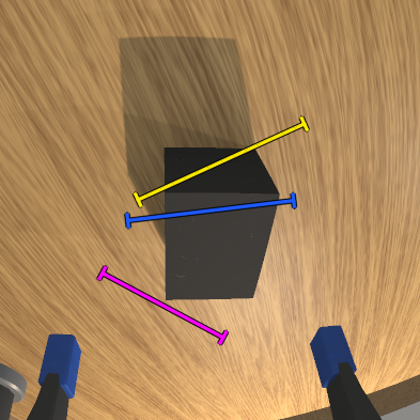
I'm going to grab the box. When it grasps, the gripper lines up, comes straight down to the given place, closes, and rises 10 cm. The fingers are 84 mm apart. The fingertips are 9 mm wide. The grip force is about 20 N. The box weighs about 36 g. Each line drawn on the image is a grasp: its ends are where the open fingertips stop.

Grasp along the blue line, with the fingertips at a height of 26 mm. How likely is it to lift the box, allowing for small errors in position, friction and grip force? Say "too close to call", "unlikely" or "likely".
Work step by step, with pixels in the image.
Open fingertips: (127, 220) and (293, 200)
Way in: clear.
The fingers overlap it by 19 mm from their tips.
Width at the pads: 49 mm
Once gripped, the pads press on it about 10° from head-on.
Weight: about 36 g
Center of mass: (211, 224), 12 mm horizontally from the middle of where it's gripped
The pads can hold that.
Answer: likely
